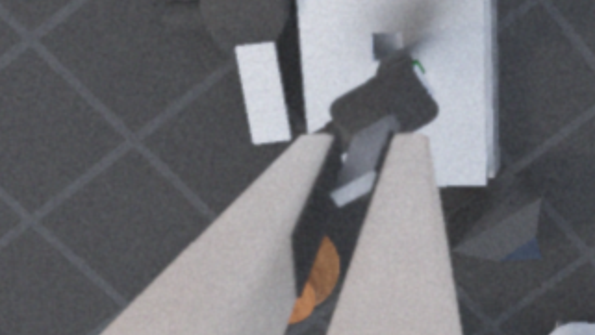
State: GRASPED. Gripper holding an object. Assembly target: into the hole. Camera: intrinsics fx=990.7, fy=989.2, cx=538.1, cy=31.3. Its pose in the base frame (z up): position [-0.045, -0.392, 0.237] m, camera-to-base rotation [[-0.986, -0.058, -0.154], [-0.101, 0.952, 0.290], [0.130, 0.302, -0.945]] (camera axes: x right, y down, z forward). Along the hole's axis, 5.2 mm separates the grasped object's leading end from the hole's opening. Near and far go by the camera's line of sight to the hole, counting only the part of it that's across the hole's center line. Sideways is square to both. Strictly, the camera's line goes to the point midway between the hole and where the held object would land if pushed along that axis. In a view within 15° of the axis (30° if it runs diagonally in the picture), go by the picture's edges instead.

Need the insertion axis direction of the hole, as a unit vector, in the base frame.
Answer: [-0.12, -0.01, -0.99]
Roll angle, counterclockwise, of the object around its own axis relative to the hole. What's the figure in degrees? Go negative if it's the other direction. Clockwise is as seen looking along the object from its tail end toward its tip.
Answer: 30
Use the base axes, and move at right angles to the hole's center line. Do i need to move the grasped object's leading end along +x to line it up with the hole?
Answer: Yes
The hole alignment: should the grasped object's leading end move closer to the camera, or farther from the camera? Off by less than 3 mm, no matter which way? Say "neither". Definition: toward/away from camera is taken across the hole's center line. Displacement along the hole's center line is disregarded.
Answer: neither
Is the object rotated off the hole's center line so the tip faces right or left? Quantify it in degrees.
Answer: 0°
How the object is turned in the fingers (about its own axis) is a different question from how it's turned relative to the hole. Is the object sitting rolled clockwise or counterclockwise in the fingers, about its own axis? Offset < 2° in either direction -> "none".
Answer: Counterclockwise
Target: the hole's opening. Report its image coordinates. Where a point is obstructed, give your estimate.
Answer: (387, 47)
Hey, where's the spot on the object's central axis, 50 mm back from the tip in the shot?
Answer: (369, 152)
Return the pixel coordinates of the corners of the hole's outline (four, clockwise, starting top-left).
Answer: (371, 33), (400, 33), (402, 60), (373, 60)
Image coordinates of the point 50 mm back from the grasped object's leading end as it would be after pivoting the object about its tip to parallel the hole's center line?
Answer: (369, 152)
